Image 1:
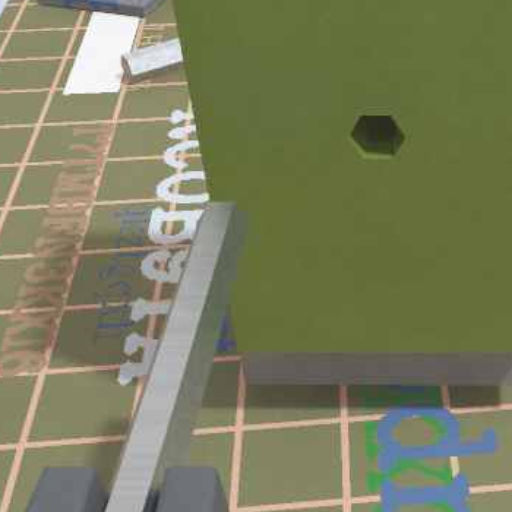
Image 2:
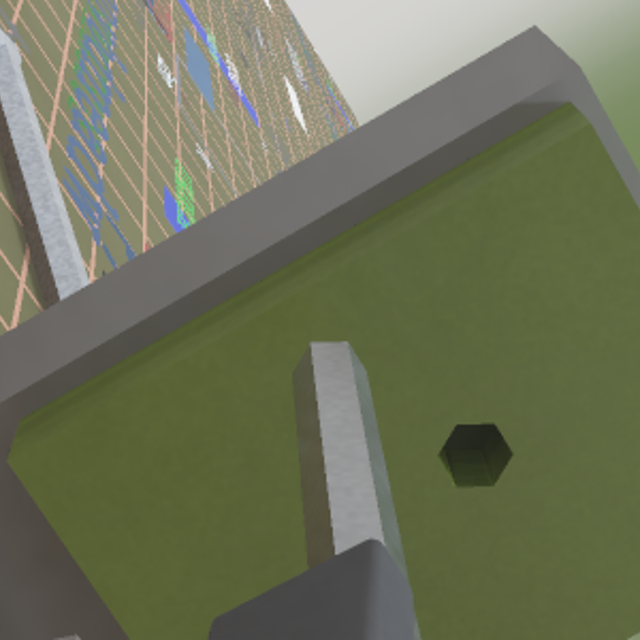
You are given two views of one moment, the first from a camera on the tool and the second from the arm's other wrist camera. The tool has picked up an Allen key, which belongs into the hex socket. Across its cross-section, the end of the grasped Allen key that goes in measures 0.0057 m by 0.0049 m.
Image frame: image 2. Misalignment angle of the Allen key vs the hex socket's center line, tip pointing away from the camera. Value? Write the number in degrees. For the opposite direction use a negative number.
0
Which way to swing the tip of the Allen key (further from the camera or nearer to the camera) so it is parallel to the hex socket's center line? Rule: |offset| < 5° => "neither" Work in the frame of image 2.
neither
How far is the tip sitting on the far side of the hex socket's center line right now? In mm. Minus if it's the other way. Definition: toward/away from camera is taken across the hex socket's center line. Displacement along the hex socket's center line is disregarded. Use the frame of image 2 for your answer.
-14
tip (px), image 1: (225, 218)
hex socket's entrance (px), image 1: (376, 137)
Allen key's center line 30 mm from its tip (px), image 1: (164, 418)
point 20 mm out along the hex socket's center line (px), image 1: (363, 244)
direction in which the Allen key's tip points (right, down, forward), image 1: [-0.01, -0.65, 0.76]
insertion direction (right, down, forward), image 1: [-0.01, -0.65, 0.76]
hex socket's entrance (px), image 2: (475, 455)
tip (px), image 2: (329, 371)
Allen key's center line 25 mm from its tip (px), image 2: (352, 538)
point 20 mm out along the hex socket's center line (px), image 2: (518, 584)
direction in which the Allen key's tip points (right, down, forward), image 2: [-0.08, -0.18, 0.98]
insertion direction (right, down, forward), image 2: [-0.08, -0.18, 0.98]
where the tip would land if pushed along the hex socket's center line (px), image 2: (323, 329)
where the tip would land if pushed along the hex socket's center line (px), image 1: (238, 176)
